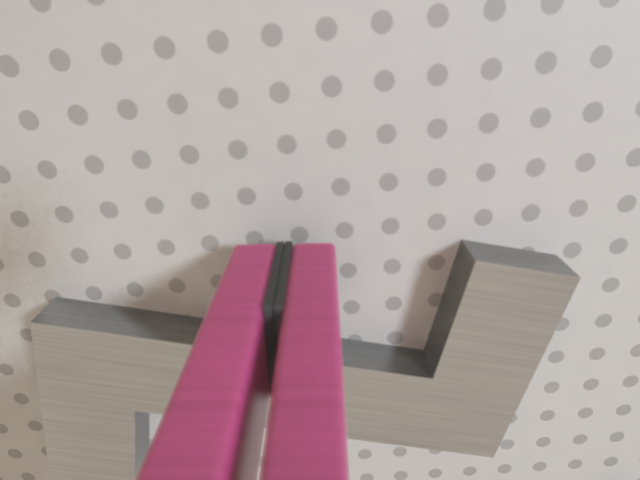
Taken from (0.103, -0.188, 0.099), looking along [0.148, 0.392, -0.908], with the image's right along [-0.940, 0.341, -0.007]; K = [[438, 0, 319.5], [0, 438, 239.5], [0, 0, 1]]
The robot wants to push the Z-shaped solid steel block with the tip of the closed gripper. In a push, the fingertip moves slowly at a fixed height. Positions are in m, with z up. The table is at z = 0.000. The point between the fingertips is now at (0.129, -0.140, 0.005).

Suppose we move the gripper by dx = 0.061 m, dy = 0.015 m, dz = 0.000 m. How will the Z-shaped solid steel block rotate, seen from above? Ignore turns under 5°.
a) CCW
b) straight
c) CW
a

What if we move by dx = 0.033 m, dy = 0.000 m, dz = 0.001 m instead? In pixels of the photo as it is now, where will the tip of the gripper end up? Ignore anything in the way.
(166, 320)

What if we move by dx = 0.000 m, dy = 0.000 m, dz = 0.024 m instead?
(278, 341)

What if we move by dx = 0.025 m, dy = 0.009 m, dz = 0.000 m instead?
(209, 334)

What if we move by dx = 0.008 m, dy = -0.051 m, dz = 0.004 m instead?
(151, 91)
